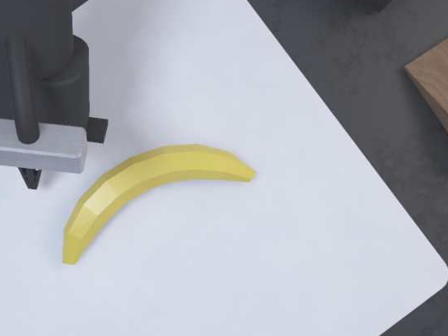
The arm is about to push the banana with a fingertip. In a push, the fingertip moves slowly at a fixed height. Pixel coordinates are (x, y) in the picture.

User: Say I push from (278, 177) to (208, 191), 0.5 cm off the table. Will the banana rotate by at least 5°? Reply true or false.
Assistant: false
